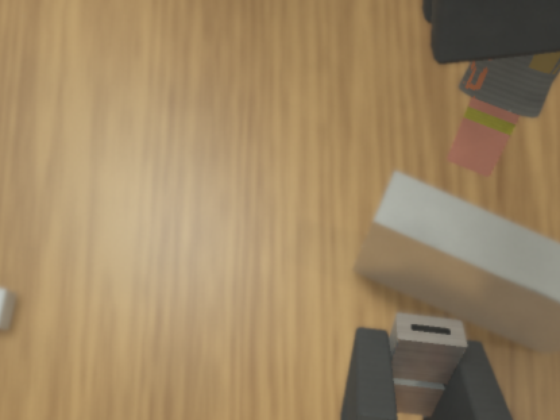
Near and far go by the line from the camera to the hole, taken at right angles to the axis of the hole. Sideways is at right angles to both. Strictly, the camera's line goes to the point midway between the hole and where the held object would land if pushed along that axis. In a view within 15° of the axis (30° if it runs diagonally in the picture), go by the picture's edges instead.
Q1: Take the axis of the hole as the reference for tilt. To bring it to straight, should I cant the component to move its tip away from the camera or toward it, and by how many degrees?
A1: Tip toward the camera, 2.4°
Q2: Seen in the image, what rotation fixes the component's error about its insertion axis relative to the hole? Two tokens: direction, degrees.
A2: anticlockwise 21.8
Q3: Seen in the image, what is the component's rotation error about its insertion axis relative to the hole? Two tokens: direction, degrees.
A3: clockwise 21.8
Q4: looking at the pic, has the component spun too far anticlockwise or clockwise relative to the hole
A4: clockwise
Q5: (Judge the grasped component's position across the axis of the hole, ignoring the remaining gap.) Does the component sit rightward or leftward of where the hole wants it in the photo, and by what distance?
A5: Leftward, 3.4 mm
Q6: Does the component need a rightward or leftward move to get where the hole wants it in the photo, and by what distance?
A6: Rightward, 3.4 mm
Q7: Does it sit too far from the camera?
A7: Yes.
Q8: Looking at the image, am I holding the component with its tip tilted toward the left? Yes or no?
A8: Yes
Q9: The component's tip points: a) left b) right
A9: a
